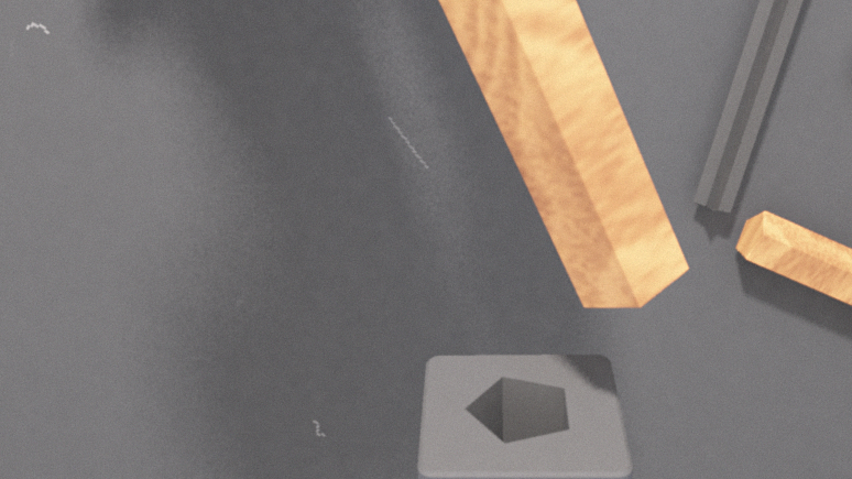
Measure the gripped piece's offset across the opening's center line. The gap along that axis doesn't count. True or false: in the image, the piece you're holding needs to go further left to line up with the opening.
True
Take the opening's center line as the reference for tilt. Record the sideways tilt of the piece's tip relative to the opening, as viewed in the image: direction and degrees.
Right, 23.9°
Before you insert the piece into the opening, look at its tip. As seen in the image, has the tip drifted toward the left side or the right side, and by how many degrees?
The right side, 23.9 degrees
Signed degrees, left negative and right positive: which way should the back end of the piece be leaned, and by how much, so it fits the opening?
+23.9°
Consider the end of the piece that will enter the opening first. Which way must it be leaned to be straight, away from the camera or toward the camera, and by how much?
Away from the camera, 1.9°
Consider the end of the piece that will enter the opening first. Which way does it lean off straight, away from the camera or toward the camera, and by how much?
Toward the camera, 1.9°
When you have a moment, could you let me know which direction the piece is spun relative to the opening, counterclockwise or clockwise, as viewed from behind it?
Counterclockwise
